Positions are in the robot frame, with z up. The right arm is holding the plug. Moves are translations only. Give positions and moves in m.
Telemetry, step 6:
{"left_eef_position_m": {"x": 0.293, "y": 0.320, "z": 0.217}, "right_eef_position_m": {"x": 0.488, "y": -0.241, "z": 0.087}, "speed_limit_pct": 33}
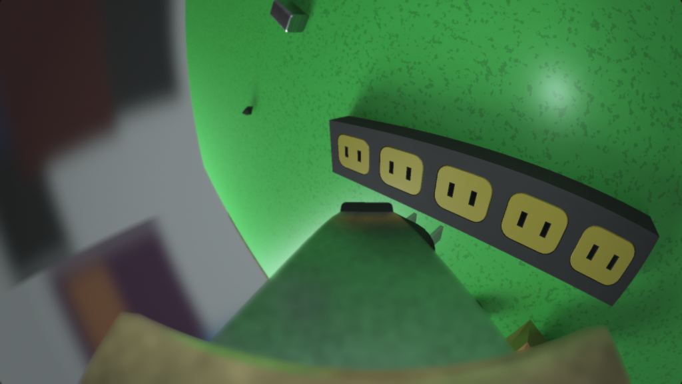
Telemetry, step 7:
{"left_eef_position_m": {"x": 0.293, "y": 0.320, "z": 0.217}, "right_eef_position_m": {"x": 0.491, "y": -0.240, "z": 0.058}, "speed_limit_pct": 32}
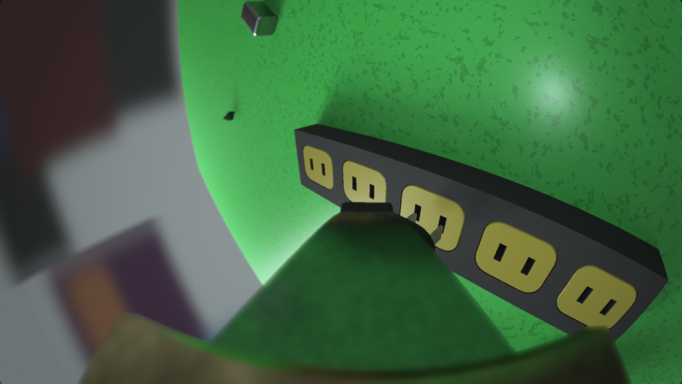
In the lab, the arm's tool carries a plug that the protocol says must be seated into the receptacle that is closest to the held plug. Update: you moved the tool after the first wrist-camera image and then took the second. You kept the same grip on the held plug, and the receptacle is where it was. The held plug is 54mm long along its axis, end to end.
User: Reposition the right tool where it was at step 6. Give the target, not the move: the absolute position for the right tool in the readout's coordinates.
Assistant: {"x": 0.488, "y": -0.241, "z": 0.087}

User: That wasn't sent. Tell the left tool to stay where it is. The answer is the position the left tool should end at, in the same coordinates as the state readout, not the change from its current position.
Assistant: {"x": 0.293, "y": 0.320, "z": 0.217}

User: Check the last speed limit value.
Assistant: 32%
